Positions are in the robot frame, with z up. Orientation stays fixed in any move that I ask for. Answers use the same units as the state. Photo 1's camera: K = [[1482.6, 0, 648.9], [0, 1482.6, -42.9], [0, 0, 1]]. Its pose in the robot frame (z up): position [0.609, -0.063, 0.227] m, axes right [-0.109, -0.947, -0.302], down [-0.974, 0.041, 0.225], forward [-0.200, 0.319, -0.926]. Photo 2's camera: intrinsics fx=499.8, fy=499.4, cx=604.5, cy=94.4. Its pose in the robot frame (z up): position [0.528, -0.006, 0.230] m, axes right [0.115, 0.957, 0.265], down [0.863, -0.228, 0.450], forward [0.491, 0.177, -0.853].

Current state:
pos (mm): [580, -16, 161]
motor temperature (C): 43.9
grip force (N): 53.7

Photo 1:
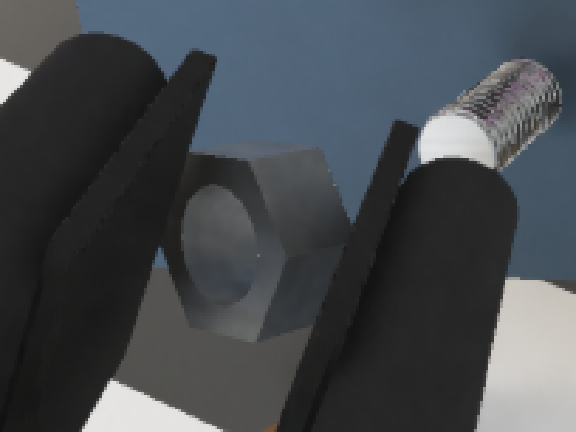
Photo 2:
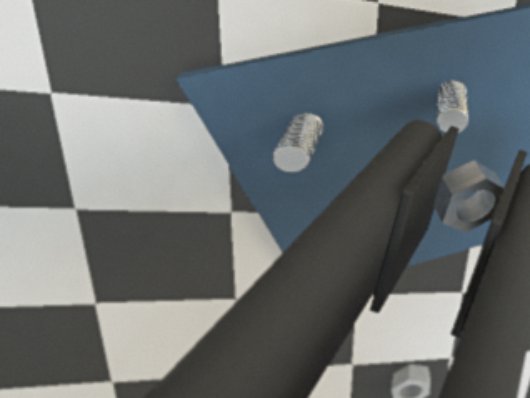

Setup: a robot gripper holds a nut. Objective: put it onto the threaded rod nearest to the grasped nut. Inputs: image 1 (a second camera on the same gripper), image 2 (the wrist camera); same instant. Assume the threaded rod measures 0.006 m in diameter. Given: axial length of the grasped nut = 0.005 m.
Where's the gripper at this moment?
[580, -16, 161]

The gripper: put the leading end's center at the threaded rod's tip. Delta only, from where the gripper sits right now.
[-2, -1, -18]

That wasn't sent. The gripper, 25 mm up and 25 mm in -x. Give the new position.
[555, -16, 186]
